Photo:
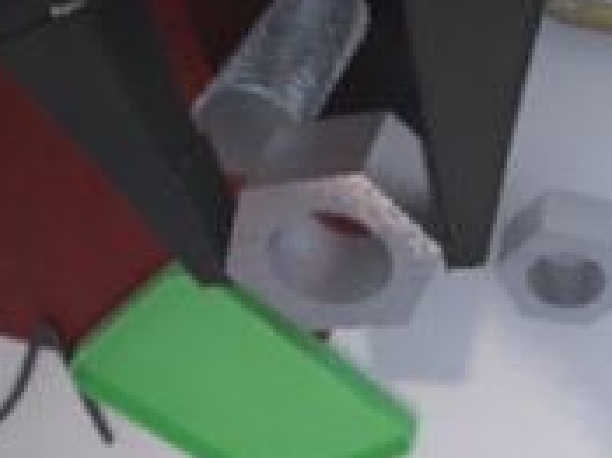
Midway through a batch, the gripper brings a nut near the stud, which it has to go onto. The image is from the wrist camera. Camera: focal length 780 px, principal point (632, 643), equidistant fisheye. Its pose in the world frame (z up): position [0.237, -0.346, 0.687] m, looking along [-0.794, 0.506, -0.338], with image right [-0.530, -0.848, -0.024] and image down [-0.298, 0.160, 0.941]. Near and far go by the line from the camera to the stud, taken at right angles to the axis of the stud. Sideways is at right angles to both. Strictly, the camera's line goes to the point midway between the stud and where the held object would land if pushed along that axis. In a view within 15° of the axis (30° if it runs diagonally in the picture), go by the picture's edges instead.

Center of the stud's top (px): (242, 133)
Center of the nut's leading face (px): (355, 193)
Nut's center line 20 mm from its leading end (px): (329, 259)
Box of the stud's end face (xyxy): [192, 88, 294, 175]
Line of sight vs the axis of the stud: 39.9 degrees
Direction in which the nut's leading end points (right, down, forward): [0.03, -0.94, 0.33]
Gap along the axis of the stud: 2 mm
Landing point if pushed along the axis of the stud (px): (358, 187)
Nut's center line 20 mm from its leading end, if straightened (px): (329, 258)
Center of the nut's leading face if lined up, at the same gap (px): (238, 139)
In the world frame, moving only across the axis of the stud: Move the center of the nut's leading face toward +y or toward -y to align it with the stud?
+y
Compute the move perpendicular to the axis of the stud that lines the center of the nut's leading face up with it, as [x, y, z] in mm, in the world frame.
[25.8, 7.3, 0.0]
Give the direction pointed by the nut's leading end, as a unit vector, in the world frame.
[0.00, -0.01, -1.00]
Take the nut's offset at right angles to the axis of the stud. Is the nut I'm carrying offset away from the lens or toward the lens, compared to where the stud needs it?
It's offset away from the lens.
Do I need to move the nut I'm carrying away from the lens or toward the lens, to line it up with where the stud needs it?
I need to move it toward the lens.
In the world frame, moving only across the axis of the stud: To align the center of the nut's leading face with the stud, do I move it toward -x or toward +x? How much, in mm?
+x, 26 mm
